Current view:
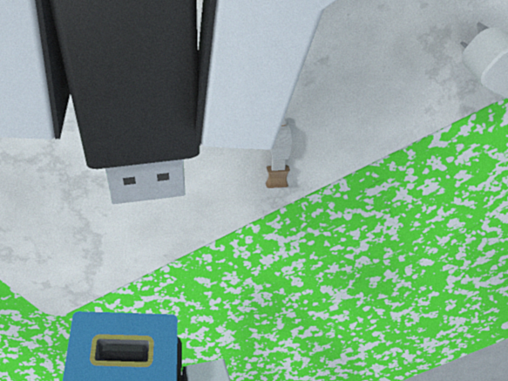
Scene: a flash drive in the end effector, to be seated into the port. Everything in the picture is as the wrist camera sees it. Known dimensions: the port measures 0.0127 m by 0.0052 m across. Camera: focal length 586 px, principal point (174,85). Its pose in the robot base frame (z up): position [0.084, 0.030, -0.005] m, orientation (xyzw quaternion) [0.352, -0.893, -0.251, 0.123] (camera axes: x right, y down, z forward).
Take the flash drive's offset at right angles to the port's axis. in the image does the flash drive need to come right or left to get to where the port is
left

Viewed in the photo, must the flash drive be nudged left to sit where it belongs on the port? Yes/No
Yes

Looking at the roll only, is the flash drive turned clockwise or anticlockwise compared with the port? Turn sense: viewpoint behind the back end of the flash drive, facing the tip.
Anticlockwise

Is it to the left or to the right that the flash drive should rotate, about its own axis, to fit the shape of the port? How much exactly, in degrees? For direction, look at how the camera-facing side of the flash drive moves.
Left, 8 degrees

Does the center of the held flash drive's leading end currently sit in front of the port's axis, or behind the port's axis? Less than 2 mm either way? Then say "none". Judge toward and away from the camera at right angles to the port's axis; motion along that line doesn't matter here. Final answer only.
none

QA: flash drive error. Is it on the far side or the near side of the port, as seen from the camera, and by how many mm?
Near side, 1.4 mm

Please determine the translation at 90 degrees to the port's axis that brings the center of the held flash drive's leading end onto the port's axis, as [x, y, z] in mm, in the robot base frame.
[5.3, 4.8, -0.9]

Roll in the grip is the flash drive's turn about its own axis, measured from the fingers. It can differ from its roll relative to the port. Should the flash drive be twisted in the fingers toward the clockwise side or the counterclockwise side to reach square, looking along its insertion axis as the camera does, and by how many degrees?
the clockwise side, 8 degrees

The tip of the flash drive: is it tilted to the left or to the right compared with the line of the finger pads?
Right

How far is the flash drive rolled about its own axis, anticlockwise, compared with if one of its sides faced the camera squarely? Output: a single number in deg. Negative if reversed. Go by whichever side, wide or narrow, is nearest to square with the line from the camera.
-1

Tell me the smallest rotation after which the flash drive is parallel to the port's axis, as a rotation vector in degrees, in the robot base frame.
[0, -1, -3]

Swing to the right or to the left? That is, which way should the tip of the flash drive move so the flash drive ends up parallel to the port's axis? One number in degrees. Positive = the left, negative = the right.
3

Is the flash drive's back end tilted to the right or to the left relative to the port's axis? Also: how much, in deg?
Left, 3 degrees

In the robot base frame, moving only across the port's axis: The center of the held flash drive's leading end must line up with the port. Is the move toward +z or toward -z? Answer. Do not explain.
-z

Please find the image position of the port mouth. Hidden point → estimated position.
(122,350)

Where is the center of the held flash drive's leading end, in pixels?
(147,190)

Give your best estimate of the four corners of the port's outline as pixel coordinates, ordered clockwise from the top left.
(96,338), (149,340), (148,362), (94,360)

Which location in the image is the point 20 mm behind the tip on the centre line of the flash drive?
(137,103)

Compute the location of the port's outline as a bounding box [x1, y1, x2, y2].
[94, 338, 149, 362]

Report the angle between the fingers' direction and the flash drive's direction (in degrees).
5 degrees

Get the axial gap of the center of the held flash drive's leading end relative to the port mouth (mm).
63.4 mm

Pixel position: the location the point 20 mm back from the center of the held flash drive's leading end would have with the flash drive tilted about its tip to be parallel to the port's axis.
(145,103)

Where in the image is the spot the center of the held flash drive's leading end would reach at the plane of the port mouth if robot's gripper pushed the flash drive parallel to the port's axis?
(152,353)

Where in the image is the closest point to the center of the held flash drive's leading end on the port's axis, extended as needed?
(104,186)
